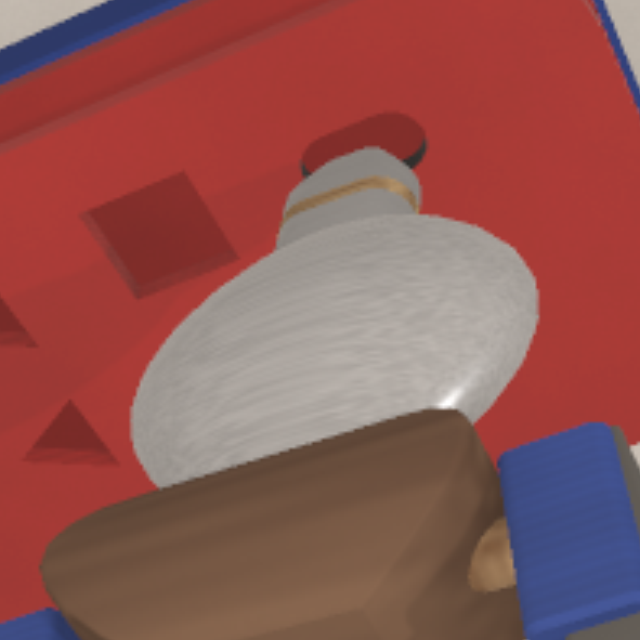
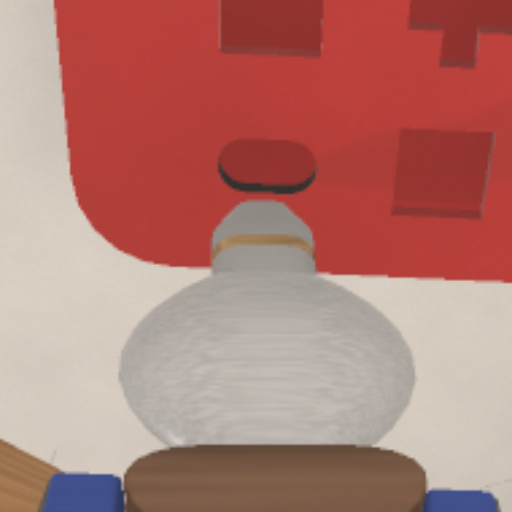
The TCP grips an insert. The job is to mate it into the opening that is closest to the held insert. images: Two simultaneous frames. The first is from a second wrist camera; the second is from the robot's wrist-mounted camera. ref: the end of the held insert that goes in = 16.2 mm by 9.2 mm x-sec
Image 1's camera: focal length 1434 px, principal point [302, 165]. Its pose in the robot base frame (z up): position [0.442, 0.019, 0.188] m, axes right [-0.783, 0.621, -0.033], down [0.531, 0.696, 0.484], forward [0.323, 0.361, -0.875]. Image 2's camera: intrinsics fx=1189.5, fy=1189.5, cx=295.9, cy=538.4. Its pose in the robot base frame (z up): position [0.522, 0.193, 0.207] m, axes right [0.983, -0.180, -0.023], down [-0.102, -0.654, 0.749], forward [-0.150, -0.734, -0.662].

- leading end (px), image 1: [357, 171]
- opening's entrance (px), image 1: [363, 155]
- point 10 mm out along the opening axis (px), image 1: [366, 199]
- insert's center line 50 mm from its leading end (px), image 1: [314, 444]
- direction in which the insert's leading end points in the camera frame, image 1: [0.11, -0.48, 0.87]
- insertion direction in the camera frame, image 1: [0.00, -0.54, 0.84]
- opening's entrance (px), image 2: [267, 166]
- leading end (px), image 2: [261, 214]
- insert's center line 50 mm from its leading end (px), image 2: [270, 433]
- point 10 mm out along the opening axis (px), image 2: [264, 196]
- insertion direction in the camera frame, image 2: [0.02, -0.70, 0.72]
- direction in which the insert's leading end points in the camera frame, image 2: [-0.04, -0.77, 0.63]
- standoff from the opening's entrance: 9.3 mm
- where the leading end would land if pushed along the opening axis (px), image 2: [263, 187]
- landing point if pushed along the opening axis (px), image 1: [354, 131]
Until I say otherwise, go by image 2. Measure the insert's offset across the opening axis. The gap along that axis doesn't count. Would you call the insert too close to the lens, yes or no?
No
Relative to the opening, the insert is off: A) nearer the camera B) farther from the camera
B
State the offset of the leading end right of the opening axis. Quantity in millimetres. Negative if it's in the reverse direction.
-0.3
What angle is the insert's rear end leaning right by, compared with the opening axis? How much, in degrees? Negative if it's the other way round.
+4
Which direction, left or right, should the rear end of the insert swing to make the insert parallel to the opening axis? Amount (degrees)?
left, 4°
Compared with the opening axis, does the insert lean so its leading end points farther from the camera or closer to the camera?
closer
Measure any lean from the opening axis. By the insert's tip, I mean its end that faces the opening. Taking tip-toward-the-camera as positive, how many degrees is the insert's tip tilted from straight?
6 degrees
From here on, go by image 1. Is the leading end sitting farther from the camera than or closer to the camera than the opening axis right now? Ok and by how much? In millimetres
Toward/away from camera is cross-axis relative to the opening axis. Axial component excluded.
closer, 3.6 mm
